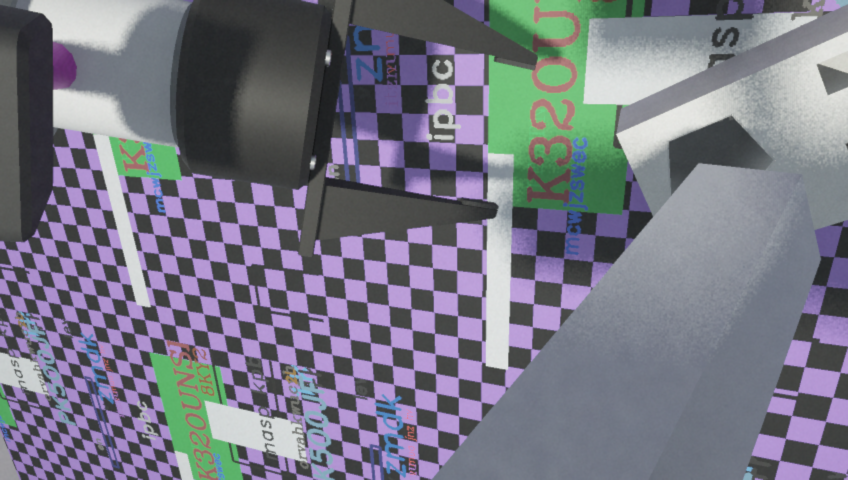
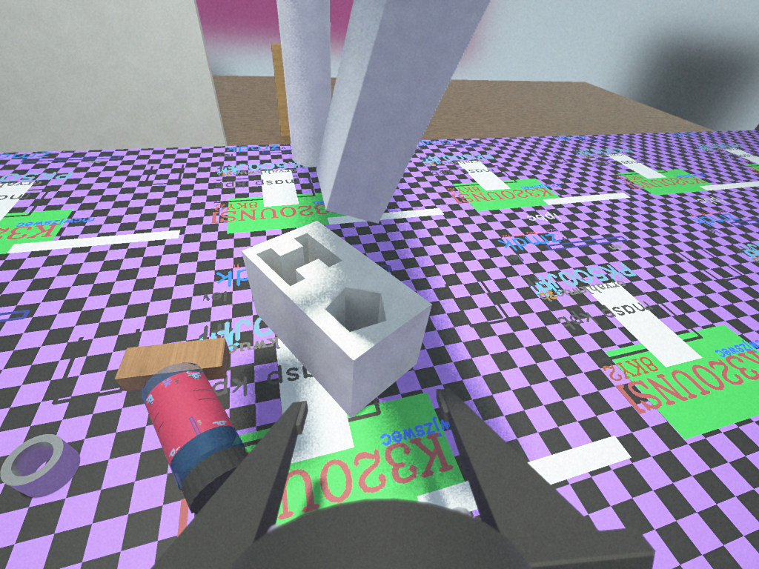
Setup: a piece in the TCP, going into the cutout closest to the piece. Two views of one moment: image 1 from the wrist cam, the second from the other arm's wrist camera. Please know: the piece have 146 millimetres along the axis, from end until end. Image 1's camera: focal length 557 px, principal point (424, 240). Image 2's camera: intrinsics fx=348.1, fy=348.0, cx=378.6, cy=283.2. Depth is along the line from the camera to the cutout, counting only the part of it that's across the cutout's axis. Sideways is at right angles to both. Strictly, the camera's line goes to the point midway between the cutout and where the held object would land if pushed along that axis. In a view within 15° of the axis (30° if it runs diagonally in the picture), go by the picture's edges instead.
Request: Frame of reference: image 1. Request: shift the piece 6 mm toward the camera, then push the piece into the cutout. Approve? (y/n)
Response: No. That move goes the wrong way. Tilt the piece's back end 22° right, pivoting on its tip. Twist it 25° counterclockwise, as seen from its back end. Move the piece 6 mm away from the camera. Then guide it straight in.
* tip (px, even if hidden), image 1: (741, 222)
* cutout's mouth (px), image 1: (714, 166)
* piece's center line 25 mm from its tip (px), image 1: (714, 267)
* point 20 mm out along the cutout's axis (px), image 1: (721, 180)
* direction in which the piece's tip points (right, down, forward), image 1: [0.62, -0.45, 0.64]
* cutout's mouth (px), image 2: (357, 307)
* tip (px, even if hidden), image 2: (354, 192)
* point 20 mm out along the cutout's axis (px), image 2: (358, 283)
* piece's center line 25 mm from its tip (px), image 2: (370, 148)
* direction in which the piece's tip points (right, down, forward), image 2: [-0.31, 0.48, 0.82]
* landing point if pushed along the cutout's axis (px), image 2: (351, 311)
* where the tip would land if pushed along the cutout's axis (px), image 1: (709, 153)
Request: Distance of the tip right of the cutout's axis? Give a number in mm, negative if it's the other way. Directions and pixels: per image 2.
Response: -4
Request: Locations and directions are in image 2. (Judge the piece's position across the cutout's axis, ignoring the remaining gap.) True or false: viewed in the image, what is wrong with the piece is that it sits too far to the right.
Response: False
